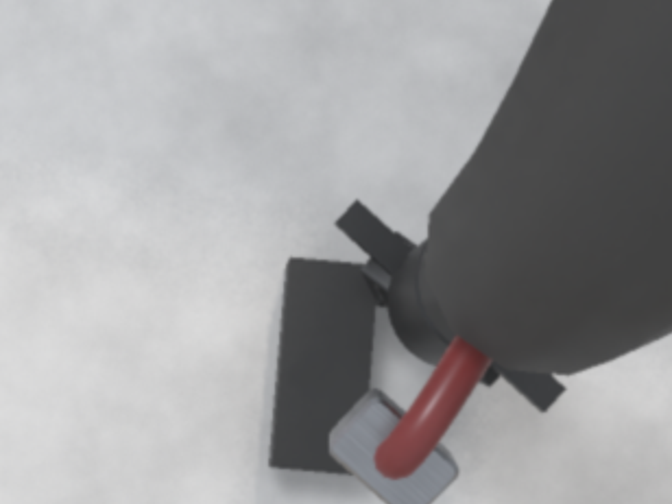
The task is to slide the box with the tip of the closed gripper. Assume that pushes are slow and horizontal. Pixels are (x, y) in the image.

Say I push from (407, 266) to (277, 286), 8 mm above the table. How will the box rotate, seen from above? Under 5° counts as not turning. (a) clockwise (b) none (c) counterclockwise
c
